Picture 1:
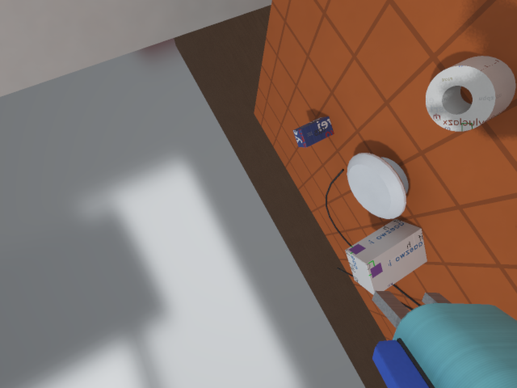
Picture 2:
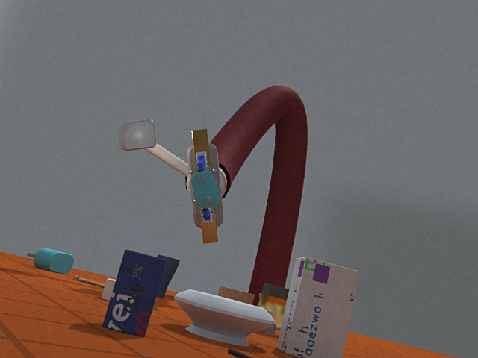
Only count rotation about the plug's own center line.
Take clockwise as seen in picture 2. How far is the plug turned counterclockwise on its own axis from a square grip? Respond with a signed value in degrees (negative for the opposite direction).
+10
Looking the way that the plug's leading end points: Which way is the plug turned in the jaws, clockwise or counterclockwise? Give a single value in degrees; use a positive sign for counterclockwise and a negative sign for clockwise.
-10
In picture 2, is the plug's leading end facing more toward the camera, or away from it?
Toward
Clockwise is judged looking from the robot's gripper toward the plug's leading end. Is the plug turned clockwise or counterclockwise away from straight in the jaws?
Clockwise
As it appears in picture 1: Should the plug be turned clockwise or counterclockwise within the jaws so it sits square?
Counterclockwise
